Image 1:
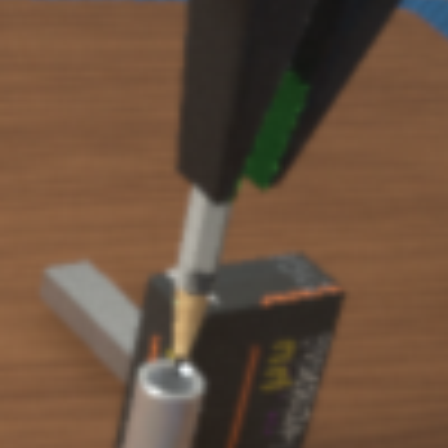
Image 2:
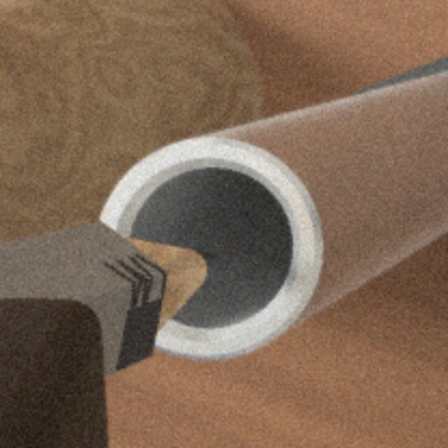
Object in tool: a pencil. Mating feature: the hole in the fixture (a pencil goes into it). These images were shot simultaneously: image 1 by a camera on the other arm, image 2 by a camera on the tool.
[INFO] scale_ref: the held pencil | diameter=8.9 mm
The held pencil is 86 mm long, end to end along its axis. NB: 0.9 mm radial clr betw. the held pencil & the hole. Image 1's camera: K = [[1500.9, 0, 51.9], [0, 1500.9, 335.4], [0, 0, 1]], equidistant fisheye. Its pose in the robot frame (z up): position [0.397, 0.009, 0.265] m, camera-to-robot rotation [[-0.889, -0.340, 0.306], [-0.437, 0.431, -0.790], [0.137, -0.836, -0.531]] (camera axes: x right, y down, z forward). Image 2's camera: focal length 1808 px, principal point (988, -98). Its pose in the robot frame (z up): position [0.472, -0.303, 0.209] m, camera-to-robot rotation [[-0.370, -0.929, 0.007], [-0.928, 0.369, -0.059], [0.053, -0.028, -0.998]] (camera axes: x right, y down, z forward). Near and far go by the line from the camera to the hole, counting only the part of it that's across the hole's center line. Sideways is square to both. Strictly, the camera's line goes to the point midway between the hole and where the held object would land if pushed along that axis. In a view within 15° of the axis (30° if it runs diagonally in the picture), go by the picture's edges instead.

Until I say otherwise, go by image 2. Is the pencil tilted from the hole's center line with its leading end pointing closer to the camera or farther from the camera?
Farther
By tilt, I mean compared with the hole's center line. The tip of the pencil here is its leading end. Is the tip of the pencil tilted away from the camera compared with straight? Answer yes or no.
yes
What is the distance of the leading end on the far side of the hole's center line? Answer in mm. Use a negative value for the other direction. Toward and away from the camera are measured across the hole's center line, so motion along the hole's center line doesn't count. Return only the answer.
0
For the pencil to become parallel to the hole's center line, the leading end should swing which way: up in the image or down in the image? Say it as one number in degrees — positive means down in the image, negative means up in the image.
-1.9
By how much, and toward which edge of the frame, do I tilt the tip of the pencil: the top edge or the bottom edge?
1.9° toward the top edge
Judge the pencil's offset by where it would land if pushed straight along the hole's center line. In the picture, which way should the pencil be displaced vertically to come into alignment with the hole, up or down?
Up
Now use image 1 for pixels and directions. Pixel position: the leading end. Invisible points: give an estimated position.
(176, 374)
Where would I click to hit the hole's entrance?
(171, 378)
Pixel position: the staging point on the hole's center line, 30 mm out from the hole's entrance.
(197, 259)
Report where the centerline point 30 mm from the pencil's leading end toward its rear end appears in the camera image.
(202, 249)
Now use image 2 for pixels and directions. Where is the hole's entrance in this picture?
(207, 249)
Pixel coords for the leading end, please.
(211, 261)
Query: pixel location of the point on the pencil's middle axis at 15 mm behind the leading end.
(127, 290)
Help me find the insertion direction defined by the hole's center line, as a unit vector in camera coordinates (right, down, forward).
[-0.05, 0.03, 1.00]
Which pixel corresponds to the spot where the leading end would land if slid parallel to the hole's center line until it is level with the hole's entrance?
(217, 259)
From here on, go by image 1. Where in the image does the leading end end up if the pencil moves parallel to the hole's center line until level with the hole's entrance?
(175, 378)
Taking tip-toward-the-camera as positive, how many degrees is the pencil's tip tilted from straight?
4.9 degrees
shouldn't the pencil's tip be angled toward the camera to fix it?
no
